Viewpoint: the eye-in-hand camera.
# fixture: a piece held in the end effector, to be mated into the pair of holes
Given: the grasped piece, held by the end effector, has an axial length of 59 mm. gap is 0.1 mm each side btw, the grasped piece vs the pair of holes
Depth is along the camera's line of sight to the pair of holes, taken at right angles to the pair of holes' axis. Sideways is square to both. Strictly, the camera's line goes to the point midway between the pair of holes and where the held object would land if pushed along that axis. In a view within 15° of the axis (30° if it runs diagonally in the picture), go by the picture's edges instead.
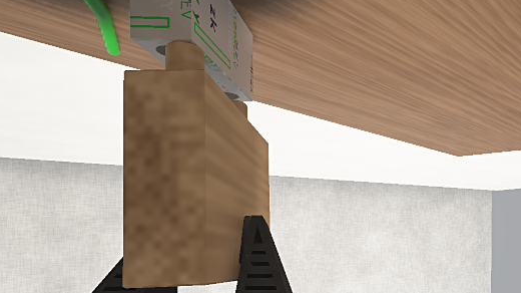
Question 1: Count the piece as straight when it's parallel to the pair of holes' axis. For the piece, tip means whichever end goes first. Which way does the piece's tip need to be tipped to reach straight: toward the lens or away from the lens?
Toward the lens, by 5°.
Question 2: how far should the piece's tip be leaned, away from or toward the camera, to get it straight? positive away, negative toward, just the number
-5°
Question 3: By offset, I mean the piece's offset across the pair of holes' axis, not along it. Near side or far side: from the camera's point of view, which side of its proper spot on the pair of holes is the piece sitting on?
Near side
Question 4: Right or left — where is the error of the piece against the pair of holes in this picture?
Right
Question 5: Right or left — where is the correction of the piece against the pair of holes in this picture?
Left
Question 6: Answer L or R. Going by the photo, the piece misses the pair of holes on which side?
R
